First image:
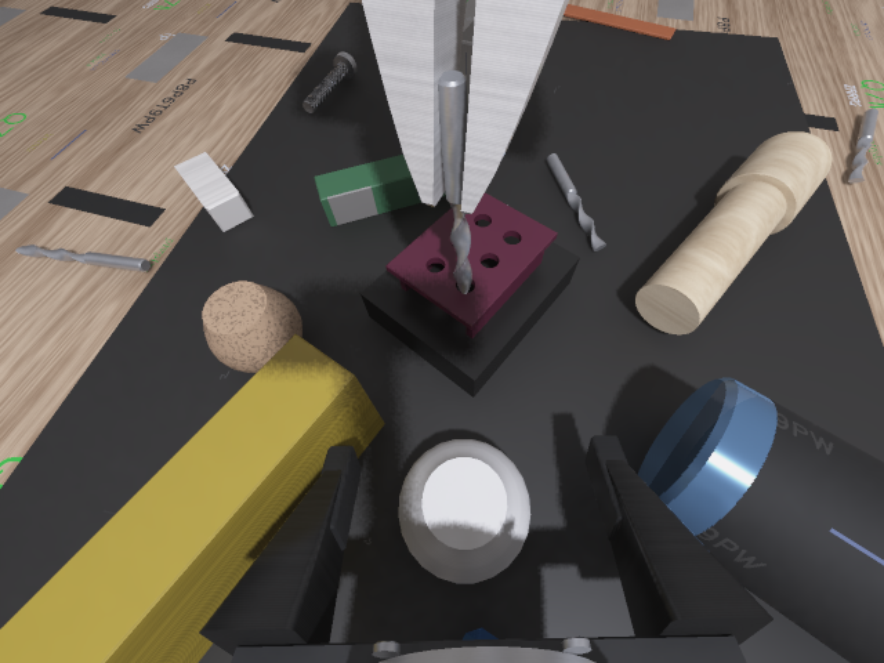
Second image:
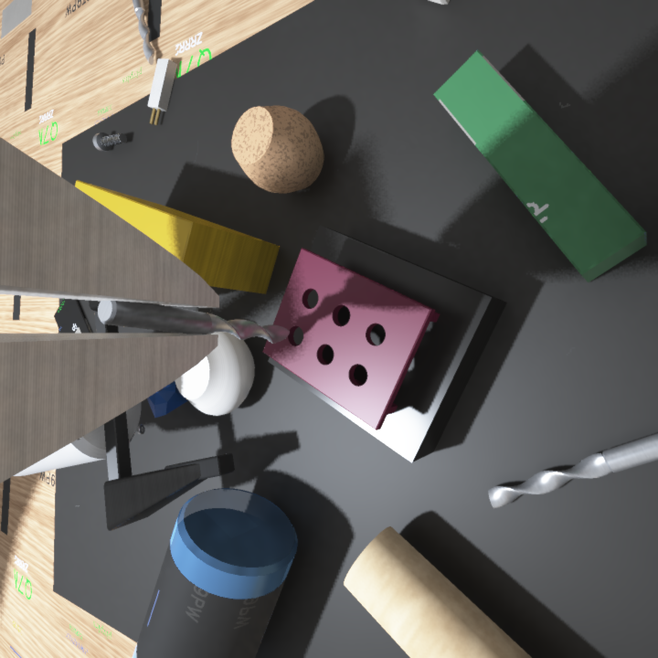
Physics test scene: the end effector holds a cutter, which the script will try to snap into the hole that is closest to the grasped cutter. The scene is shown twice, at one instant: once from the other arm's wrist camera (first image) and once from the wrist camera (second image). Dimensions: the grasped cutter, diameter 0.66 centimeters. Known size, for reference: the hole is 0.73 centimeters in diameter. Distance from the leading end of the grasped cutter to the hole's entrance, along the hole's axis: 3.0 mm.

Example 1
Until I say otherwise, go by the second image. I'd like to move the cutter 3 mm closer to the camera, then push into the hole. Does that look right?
No. Swing the cutter's back end 4° down in the image and 5° farther from the camera, pivoting on its leading end. Then make that move, and slide it straight in.
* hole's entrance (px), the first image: (465, 284)
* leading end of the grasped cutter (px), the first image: (463, 287)
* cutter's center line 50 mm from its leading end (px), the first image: (455, 158)
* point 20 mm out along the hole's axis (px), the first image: (466, 249)
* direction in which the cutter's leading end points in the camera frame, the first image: [0.06, 0.57, 0.82]
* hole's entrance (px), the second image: (295, 336)
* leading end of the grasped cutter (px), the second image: (282, 335)
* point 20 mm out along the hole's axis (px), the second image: (256, 334)
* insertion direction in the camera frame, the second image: [0.57, 0.04, 0.82]
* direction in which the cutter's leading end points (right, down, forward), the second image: [0.50, 0.10, 0.86]
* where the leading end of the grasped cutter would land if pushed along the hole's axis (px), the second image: (288, 335)
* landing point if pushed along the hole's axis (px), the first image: (463, 292)

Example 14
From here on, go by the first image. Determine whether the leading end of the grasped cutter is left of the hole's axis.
yes
